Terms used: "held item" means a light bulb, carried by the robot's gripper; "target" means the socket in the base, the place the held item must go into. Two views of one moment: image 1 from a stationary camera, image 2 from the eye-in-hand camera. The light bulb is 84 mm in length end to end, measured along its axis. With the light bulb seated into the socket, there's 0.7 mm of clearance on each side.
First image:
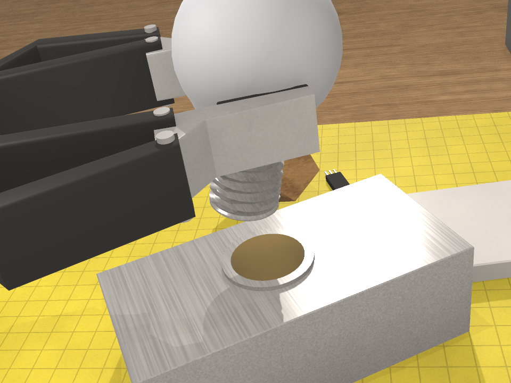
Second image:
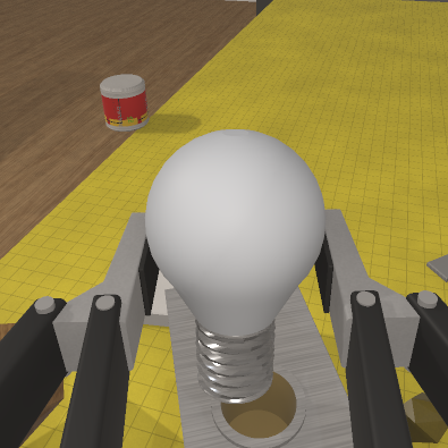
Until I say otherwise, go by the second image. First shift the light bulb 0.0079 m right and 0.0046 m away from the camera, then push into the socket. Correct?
Not yet. Swing the light bulb's back end 12 degrees toward the camera, pivoting on its leading end. Then make that move, and guide it straight in.
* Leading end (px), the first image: (244, 202)
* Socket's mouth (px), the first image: (267, 256)
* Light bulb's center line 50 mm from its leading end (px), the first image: (254, 71)
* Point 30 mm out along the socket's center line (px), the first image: (256, 187)
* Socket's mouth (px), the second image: (258, 401)
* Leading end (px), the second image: (235, 376)
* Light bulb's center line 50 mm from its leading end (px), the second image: (235, 241)
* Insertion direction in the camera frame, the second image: [0.02, 0.87, 0.49]
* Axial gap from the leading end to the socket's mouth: 0.0198 m
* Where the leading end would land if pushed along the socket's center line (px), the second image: (236, 413)
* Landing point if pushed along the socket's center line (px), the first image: (251, 246)

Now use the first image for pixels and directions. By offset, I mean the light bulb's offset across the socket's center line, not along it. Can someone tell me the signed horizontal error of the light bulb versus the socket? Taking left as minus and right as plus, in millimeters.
-5.2 mm

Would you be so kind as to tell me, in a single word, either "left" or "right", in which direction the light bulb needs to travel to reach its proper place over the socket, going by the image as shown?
right
